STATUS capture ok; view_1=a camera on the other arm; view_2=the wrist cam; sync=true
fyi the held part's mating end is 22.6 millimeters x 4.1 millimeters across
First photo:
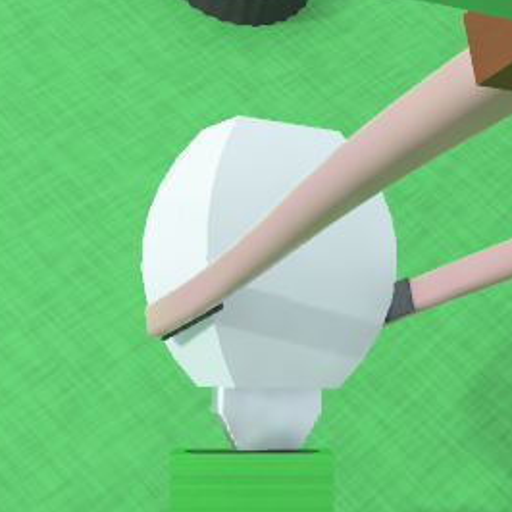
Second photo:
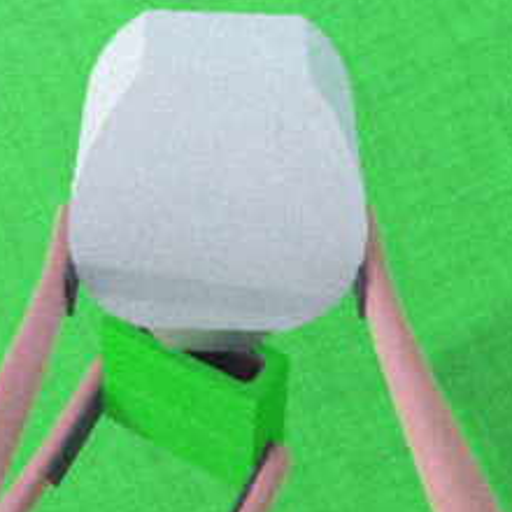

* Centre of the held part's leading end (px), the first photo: [267, 449]
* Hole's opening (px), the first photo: [252, 451]
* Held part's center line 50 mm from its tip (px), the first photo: [270, 181]
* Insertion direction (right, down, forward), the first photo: [0.00, 1.00, -0.05]
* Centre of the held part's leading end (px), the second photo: [208, 345]
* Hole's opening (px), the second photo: [193, 339]
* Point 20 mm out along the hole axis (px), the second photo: [194, 250]
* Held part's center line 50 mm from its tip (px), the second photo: [222, 98]
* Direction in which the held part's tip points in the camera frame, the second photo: [-0.05, 0.85, 0.52]
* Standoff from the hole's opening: 0 mm
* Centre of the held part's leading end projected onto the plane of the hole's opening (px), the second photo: [208, 346]
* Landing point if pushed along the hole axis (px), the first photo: [267, 451]
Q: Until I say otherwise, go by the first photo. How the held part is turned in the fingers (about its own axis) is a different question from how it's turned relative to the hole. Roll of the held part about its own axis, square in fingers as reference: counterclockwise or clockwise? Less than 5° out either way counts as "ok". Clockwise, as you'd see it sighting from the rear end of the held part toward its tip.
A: ok
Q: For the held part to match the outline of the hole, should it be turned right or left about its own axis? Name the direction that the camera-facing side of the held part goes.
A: Left
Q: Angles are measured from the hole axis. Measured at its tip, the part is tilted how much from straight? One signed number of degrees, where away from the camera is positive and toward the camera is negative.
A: -2°
